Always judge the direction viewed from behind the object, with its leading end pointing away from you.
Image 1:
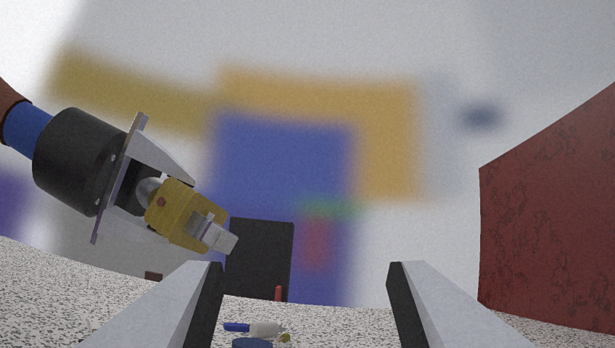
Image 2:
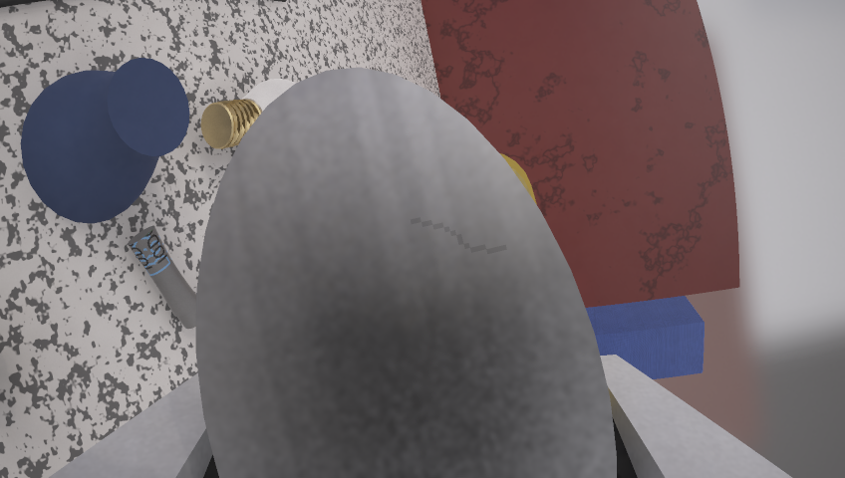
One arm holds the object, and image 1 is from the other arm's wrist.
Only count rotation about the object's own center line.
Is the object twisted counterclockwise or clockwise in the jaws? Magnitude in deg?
13.2° counterclockwise
